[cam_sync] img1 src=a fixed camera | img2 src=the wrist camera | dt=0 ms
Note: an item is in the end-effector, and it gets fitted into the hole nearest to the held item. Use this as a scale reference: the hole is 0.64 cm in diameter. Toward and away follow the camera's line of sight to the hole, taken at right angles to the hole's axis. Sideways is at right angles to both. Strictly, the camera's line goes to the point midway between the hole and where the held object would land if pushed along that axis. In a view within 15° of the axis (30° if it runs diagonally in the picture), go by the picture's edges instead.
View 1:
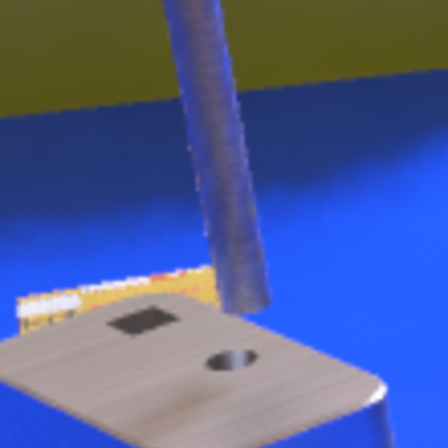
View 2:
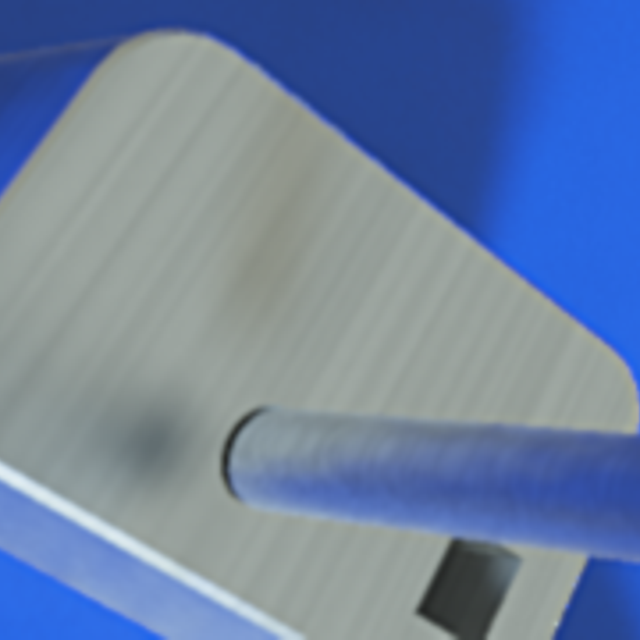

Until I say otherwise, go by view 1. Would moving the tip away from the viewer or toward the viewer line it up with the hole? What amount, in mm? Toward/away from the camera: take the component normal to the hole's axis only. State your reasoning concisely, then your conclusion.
View 1: tip at x=246, y=305, hole at x=231, y=360
View 2: tip at x=275, y=458, hole at x=264, y=454
Let g be the gap along the axis, d the offset away from view 1's camera, and s the offset to the right in view 1
s ≈ 2.9 mm
In view 1 it looks 6.0 mm out along the axis: 0.94 g + 0.35 d = 6.0
In view 2 it looks 0.2 mm across the axis (down is positive): 0.76 d + 0.65 s = 0.2
Solving: g = 7.2 mm, d = -2.2 mm
Final answer: 2.2 mm away
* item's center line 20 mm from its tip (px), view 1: x=217, y=143
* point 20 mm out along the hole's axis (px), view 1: x=201, y=200
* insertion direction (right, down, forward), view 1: [0.10, 0.88, 0.47]
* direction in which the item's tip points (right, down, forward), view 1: [0.10, 0.88, 0.47]
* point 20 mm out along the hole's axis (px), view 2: x=445, y=473
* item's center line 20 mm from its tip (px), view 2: x=470, y=478
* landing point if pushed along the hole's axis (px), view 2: x=214, y=452
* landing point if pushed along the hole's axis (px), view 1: x=257, y=362
